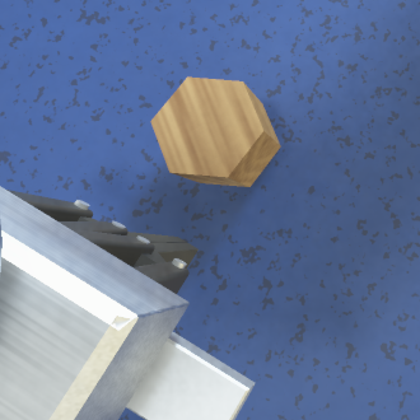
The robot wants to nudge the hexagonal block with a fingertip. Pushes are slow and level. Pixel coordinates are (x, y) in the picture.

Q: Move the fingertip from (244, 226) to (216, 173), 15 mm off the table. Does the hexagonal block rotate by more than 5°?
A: Yes.
